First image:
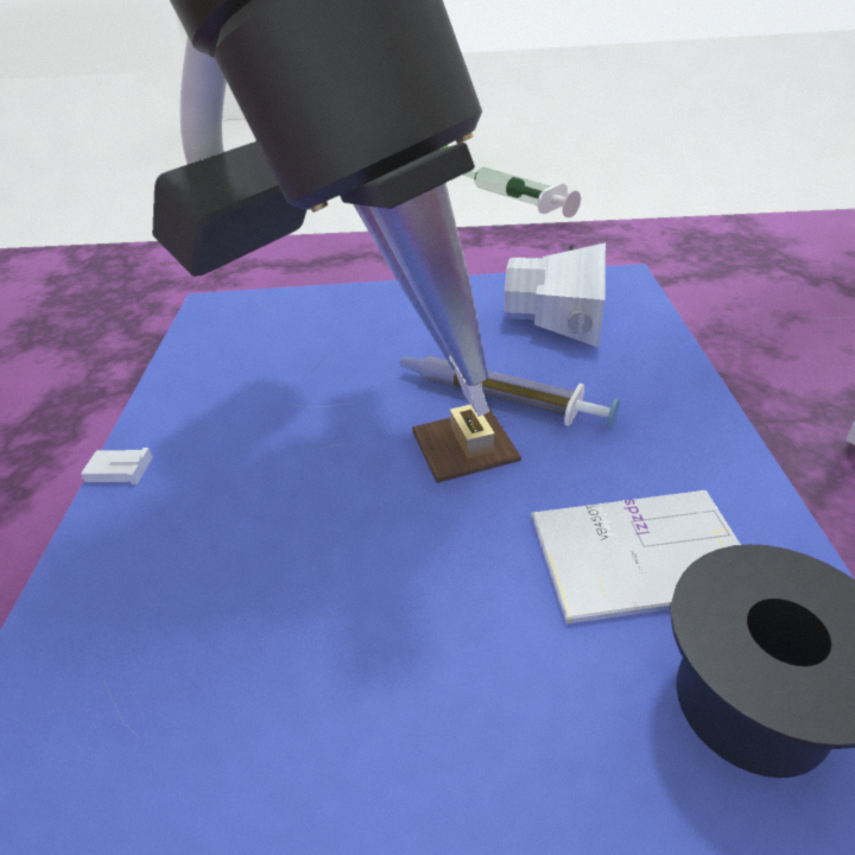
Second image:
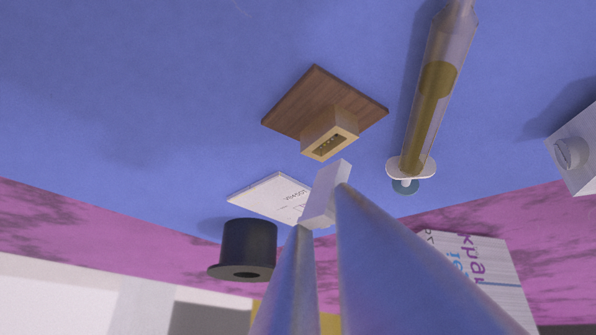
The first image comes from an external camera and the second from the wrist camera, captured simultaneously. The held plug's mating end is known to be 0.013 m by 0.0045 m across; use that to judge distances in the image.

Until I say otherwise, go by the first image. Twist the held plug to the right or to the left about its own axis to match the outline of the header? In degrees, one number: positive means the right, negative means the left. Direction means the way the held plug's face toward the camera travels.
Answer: -3
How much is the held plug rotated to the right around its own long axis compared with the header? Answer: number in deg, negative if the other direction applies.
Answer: 3
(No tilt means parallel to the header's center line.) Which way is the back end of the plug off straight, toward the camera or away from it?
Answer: Toward the camera, by 15°.
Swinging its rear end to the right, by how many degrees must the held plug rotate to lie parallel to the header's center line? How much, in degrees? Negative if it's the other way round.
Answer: 11
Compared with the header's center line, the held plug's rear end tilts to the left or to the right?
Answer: left
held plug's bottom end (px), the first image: (476, 402)
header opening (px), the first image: (471, 421)
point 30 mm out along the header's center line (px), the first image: (470, 351)
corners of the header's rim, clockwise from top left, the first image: (459, 411), (471, 408), (484, 430), (471, 433)
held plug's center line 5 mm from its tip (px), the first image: (473, 394)
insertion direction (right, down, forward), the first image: [0.05, 0.78, 0.63]
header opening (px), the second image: (328, 145)
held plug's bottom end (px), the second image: (334, 167)
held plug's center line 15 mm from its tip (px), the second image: (321, 206)
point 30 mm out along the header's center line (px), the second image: (333, 231)
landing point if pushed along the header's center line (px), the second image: (333, 147)
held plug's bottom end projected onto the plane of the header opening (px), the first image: (476, 419)
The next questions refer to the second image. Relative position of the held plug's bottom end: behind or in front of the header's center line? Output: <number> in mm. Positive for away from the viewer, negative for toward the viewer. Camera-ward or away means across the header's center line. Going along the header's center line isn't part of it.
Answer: 1
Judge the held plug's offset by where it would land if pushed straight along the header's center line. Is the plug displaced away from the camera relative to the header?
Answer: Yes
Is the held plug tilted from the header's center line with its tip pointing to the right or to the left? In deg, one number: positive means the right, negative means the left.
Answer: 19
